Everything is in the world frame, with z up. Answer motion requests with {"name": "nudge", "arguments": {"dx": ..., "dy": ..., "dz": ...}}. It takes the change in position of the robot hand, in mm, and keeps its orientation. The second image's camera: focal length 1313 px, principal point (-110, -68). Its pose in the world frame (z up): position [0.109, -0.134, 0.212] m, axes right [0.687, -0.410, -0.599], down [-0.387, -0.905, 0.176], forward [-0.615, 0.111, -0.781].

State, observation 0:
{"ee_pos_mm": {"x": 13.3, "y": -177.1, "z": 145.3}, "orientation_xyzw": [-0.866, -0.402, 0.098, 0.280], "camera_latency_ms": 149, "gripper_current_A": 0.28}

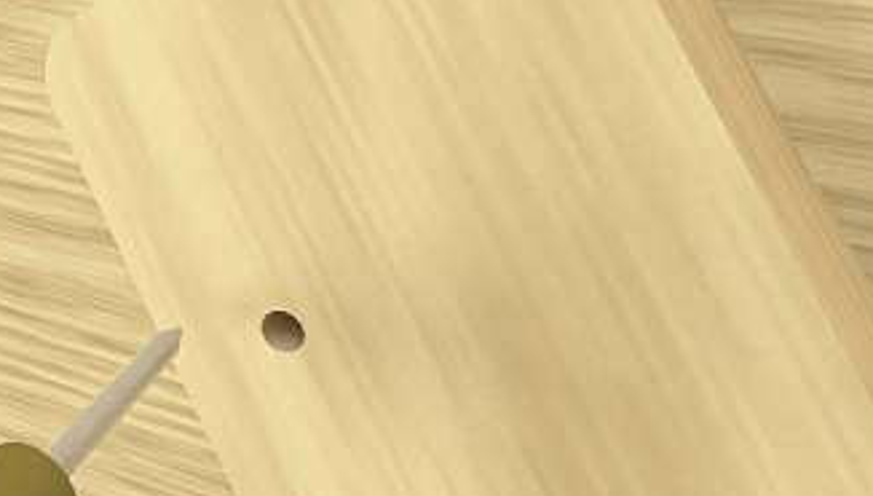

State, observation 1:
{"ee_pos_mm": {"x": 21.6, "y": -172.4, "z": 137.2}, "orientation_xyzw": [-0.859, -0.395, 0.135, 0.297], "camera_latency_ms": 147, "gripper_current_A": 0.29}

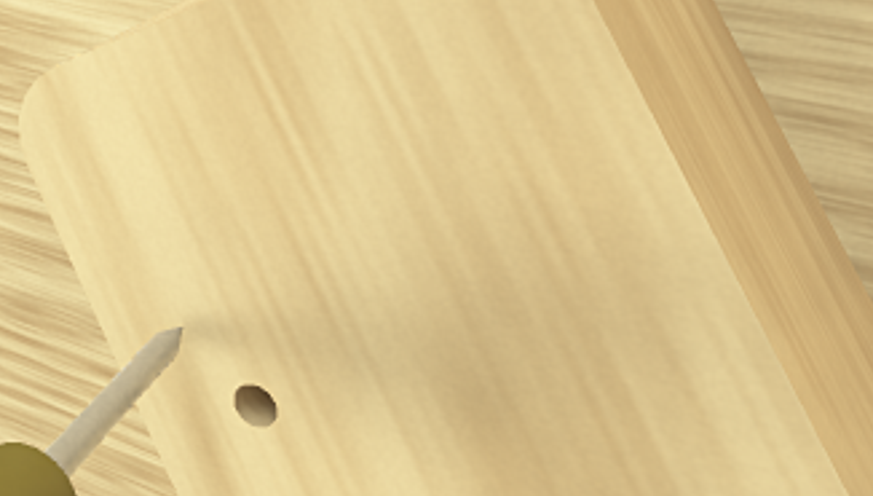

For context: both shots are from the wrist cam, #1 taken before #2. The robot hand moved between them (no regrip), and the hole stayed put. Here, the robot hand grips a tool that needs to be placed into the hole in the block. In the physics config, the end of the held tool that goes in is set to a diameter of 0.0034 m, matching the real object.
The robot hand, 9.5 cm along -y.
{"name": "nudge", "arguments": {"dx": 0.0, "dy": -95.0, "dz": 0.0}}
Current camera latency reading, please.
147 ms
